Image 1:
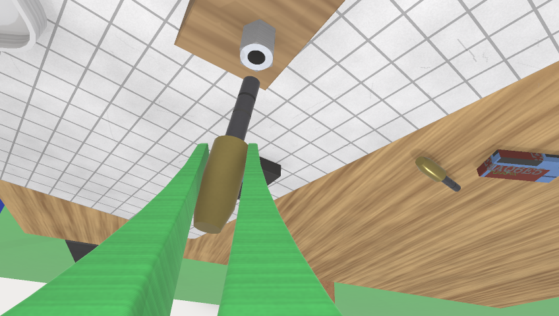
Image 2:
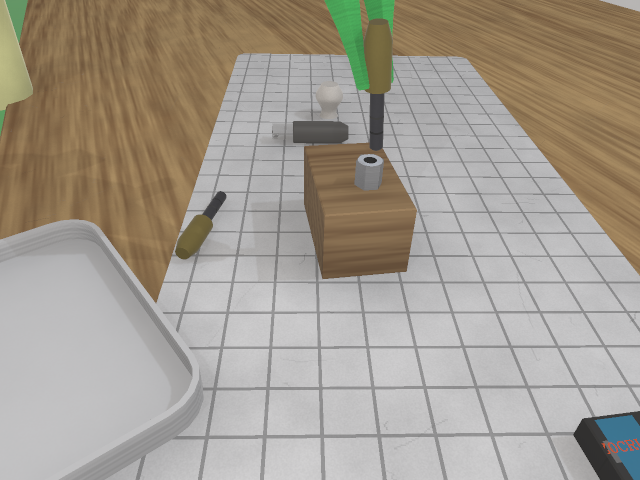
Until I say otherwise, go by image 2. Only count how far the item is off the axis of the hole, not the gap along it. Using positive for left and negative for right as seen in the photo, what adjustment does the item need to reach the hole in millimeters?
+2 mm

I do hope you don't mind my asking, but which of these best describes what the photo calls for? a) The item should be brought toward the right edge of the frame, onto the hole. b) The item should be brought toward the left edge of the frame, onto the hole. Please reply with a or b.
b

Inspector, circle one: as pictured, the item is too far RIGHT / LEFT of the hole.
Right

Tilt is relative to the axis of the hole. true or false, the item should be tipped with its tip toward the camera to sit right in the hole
true

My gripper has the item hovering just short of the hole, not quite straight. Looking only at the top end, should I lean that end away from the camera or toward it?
Away from the camera.

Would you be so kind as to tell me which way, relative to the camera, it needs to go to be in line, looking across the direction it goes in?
Away from the camera

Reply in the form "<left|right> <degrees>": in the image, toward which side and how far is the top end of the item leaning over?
left 4
